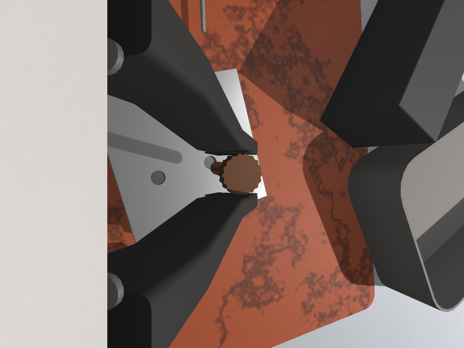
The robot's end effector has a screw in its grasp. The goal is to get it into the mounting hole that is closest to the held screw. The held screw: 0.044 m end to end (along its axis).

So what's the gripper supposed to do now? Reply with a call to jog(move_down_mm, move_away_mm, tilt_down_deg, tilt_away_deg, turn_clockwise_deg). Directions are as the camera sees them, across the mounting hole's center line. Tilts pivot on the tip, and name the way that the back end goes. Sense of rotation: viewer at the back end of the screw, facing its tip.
jog(-3.4, 2.0, -3, 5, 0)
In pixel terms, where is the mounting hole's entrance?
(210, 162)
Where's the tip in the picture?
(216, 167)
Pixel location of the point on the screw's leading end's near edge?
(210, 167)
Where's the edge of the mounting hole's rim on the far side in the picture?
(216, 162)
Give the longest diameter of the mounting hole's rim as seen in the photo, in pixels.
13 px
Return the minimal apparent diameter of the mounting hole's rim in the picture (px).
13 px
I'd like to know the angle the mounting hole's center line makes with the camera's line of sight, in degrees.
19 degrees
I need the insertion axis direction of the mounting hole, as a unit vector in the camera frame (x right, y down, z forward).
[-0.40, -0.03, 0.92]
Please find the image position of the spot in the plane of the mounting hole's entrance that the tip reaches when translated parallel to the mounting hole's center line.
(207, 167)
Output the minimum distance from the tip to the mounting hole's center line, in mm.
4 mm
